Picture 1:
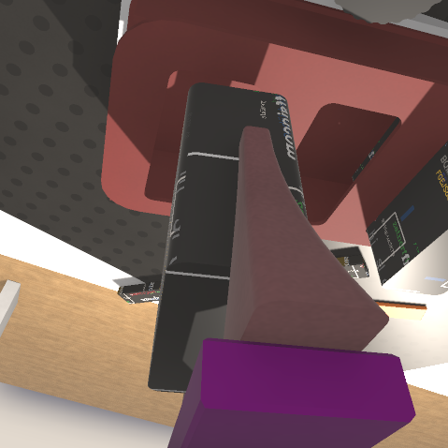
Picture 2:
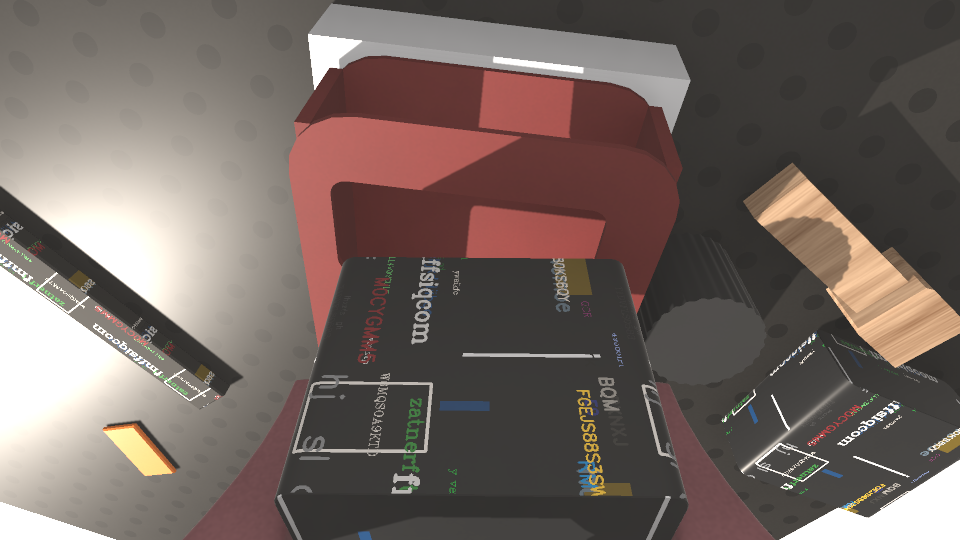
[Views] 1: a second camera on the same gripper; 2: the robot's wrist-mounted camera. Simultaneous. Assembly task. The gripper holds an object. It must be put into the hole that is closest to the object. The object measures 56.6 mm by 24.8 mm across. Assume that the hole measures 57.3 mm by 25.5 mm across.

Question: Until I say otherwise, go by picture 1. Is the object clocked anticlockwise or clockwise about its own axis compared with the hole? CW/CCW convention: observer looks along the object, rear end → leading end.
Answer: Anticlockwise
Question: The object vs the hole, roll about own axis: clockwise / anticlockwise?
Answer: Anticlockwise
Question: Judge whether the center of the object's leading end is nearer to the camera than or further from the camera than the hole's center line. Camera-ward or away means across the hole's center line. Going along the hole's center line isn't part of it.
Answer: Nearer
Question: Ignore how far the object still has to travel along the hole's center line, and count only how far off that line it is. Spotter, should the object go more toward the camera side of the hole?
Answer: No
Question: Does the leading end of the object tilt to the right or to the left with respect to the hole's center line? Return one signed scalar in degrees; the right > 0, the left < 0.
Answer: +1
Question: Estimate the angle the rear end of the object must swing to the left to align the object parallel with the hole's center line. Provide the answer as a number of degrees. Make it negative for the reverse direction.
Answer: -1
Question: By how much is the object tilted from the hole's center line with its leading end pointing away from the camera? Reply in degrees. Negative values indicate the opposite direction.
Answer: +4
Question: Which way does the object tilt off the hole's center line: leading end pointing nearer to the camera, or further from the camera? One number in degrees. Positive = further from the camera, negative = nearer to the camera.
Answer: +4
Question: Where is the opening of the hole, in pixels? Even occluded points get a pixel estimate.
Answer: (196, 150)
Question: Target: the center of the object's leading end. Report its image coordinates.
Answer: (221, 169)
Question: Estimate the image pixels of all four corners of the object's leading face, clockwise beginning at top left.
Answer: (190, 80), (291, 95), (243, 233), (168, 224)
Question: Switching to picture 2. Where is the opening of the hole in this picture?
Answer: (465, 243)
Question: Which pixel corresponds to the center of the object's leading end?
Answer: (482, 301)
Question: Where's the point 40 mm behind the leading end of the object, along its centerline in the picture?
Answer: (481, 479)
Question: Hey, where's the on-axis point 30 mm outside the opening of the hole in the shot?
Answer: (449, 352)
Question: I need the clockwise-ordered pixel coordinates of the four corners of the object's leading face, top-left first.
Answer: (339, 256), (626, 258), (607, 341), (357, 339)
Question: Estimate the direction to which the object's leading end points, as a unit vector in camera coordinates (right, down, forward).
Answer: [0.01, -0.67, 0.75]
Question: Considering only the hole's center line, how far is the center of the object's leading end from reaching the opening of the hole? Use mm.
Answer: 10.4 mm
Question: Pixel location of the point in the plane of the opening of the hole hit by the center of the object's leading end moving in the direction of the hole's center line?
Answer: (486, 268)
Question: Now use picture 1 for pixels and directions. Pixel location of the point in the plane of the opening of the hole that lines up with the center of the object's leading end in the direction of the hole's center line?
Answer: (221, 143)
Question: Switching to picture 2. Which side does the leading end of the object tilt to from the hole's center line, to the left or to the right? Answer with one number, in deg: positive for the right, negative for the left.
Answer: -4
